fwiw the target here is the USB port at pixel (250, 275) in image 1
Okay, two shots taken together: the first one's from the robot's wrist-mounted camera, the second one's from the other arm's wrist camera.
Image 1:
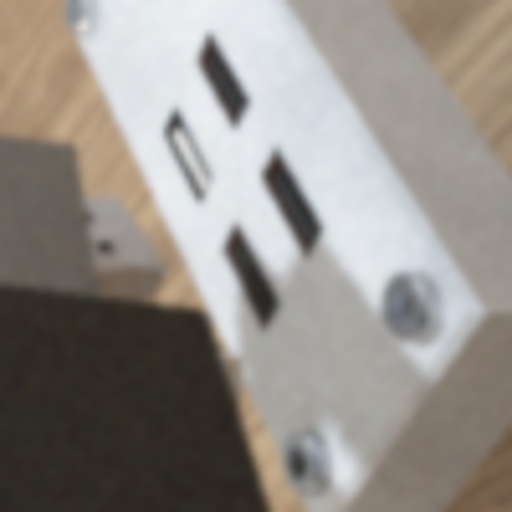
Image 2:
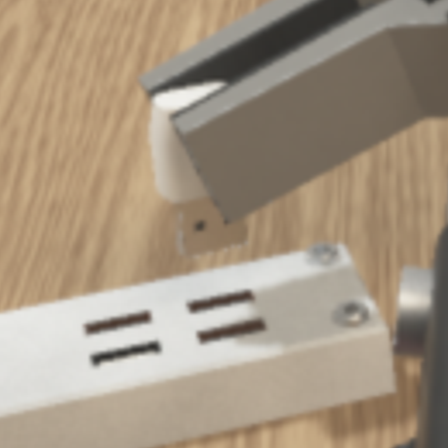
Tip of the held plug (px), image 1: x=137, y=247
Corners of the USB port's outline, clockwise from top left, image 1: x=236, y=219, x=281, y=304, x=264, y=333, x=220, y=248
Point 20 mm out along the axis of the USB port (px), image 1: x=82, y=281
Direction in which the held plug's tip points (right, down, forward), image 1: [0.92, -0.02, 0.39]
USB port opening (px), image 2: x=231, y=330
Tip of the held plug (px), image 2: x=213, y=246
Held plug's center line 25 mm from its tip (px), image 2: x=199, y=117
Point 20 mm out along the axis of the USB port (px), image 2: x=216, y=233
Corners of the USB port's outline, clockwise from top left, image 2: x=195, y=331, x=262, y=317, x=267, y=330, x=199, y=344
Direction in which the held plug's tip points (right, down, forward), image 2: [0.02, 0.90, 0.44]
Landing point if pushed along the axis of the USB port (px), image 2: x=225, y=319
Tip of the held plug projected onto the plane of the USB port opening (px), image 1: x=264, y=243
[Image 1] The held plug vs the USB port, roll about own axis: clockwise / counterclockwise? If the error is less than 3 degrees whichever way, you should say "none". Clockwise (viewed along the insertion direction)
Counterclockwise
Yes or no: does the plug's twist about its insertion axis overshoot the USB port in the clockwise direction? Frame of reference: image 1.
No
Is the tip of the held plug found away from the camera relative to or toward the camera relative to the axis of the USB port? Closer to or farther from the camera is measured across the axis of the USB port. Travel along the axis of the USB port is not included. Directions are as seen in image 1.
Toward
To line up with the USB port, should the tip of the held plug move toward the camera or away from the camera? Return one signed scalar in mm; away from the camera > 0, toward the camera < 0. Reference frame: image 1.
3
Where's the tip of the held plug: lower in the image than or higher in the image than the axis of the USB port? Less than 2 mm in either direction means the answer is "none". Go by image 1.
Higher
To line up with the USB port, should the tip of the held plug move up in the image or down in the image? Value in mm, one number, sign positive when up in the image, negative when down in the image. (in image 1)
-3
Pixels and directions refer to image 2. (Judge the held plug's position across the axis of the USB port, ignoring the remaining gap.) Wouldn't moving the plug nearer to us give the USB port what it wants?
Yes
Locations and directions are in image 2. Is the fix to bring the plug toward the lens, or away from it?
Toward the lens, 5 mm.
